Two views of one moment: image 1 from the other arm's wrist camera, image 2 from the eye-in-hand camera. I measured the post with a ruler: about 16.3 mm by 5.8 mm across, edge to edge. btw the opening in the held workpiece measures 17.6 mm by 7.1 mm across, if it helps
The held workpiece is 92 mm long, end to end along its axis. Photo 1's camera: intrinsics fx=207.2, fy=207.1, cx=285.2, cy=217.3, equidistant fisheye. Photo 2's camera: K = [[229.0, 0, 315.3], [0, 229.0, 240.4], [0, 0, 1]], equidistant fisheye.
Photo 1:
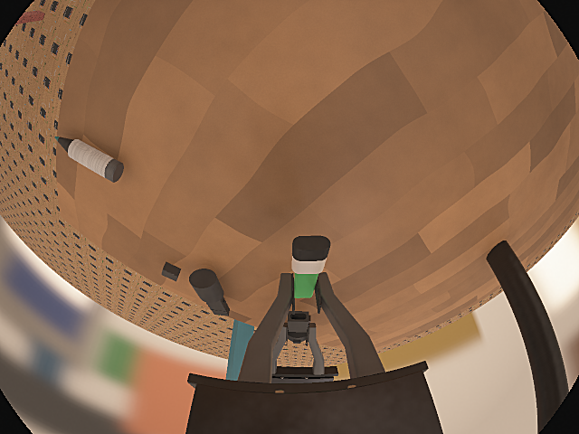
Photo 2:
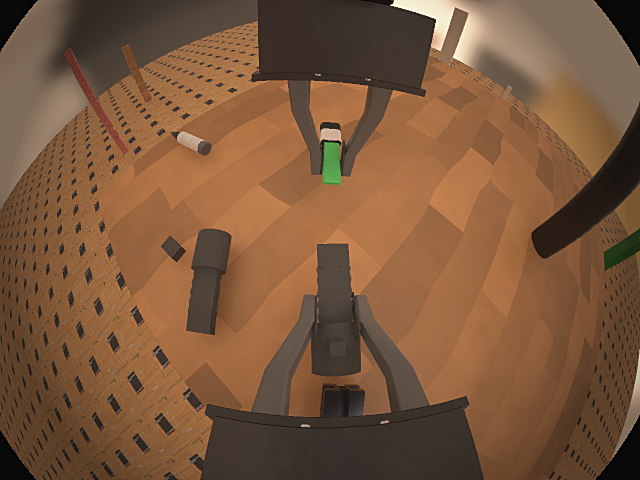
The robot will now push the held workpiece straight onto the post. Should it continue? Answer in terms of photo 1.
No. Tilt the held workpiece's tail end 2.2 degrees left, pivoting on its leading end. Turn it 3.2 degrees clockwise, as seen from its tail end. Shift the held workpiece 1.8 mm farther from the camera. Then push it straight on.
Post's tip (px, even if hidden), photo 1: (302, 295)
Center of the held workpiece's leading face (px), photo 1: (298, 316)
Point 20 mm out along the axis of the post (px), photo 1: (301, 303)
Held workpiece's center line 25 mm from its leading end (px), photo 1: (298, 322)
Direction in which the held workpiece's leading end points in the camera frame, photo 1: [-0.04, -0.70, -0.72]
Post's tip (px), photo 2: (331, 183)
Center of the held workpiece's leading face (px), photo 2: (332, 246)
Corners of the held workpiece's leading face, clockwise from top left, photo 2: (316, 243), (348, 243), (346, 248), (316, 248)
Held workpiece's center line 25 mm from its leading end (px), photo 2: (333, 279)
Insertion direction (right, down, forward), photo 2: [0.02, -0.94, 0.33]
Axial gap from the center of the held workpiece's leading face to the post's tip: 56.7 mm
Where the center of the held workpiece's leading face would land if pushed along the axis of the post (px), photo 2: (331, 182)
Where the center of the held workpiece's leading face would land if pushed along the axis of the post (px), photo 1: (301, 297)
